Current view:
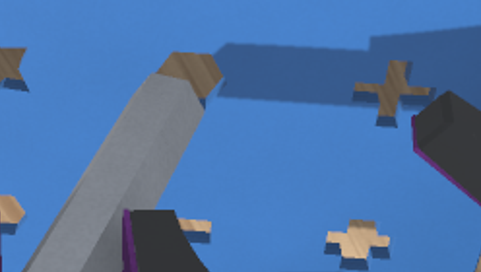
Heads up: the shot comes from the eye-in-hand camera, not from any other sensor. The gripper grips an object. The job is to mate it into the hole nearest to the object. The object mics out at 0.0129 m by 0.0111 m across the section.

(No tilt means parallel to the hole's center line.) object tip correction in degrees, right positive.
-17.1

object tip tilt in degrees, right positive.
17.1

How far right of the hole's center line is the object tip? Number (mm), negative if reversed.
-3

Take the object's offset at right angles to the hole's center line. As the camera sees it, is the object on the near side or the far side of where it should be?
the near side

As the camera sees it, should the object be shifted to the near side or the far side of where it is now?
the far side

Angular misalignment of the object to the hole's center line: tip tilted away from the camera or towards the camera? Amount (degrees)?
Towards, 4.4 degrees

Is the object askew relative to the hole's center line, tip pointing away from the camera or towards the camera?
Towards
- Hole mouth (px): (189, 80)
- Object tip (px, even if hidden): (169, 100)
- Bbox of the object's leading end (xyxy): [140, 74, 200, 126]
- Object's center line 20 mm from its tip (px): (128, 173)
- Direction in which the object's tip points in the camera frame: [0.42, -0.56, 0.71]
